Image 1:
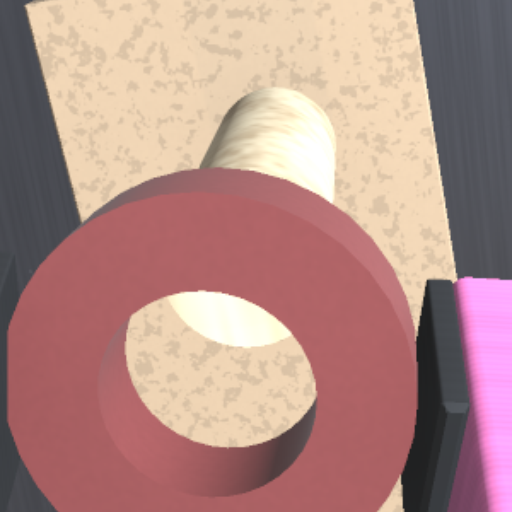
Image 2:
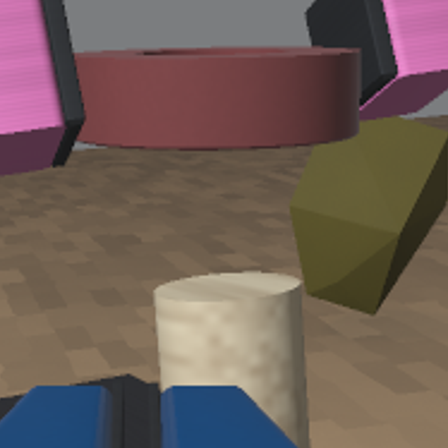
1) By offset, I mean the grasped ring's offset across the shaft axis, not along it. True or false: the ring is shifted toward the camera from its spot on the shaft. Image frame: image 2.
False
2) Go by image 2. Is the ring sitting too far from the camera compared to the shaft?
Yes
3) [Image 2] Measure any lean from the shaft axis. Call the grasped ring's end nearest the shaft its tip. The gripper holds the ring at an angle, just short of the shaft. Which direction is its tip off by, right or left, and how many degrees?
Left, 3.7 degrees
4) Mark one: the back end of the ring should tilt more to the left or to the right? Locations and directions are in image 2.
left
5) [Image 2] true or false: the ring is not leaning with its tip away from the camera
false
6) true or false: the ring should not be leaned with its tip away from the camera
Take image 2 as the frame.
true
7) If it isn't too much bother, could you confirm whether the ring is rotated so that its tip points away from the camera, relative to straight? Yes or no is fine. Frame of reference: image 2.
Yes
